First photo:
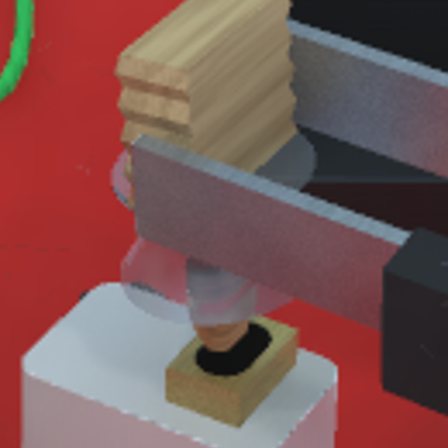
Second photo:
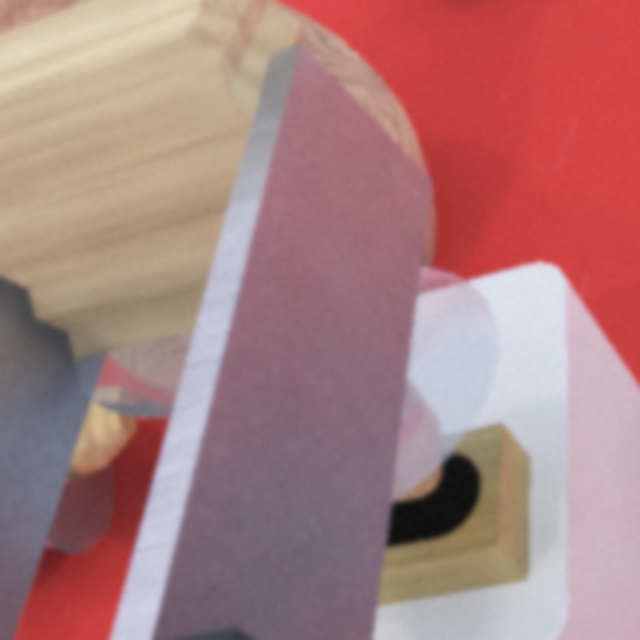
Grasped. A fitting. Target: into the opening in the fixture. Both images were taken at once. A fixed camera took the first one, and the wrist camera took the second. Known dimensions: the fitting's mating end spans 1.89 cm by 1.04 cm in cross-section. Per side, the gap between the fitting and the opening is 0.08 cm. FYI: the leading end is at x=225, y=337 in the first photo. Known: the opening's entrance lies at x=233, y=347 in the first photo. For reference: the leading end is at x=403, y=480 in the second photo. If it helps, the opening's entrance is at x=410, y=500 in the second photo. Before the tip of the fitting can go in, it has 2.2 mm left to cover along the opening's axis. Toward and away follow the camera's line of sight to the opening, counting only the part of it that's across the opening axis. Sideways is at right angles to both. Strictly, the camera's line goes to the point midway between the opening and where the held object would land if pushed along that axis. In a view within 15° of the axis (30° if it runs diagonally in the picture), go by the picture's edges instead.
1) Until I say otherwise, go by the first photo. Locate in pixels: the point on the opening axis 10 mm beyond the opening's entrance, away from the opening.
x=234, y=309
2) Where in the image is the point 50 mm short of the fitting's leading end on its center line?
x=211, y=136
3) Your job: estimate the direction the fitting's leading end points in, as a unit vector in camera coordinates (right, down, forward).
[0.06, 0.93, 0.37]
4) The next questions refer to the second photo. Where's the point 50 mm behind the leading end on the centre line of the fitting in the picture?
x=201, y=223
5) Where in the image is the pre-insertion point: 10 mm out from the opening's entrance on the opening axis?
x=374, y=462
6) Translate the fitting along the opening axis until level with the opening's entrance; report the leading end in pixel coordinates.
x=411, y=488
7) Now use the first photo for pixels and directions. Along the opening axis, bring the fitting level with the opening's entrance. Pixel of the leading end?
x=225, y=345
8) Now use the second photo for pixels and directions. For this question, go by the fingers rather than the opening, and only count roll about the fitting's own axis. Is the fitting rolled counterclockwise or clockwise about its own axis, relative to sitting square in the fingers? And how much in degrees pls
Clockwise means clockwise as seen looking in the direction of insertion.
Counterclockwise, 0.7°
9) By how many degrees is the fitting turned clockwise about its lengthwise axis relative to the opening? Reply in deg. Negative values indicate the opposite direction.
1.9
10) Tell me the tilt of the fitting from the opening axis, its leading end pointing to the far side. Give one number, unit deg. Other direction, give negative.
-4.6
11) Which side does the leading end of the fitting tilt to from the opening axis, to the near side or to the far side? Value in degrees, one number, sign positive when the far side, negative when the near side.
-4.6
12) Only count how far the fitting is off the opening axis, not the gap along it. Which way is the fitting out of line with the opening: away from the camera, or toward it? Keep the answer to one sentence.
It is out of line away from the camera.
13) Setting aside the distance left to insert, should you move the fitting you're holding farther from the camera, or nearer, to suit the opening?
Nearer
